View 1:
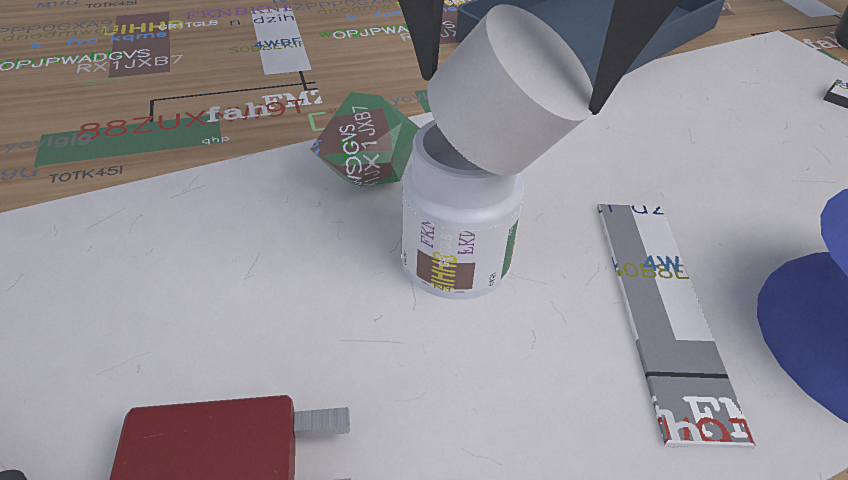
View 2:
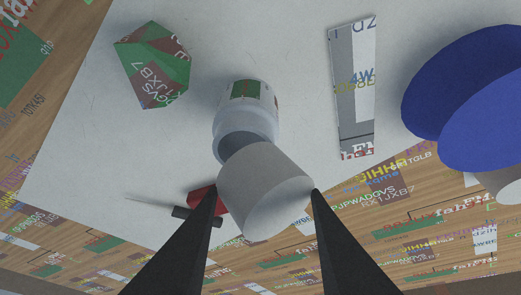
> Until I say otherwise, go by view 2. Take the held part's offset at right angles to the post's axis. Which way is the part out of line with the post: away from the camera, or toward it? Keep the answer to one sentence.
It is out of line away from the camera.
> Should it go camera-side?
Yes.
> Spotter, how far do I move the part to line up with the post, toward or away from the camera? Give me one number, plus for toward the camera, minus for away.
+4.0 mm
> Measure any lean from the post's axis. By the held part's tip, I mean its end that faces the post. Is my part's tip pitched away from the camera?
Yes.
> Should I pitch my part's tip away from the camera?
No.
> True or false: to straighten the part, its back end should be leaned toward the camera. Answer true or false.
false
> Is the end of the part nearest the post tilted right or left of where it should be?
left
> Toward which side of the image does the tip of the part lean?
Left
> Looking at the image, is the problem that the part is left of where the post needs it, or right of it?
It's right of it.
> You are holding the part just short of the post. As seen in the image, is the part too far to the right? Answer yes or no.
Yes
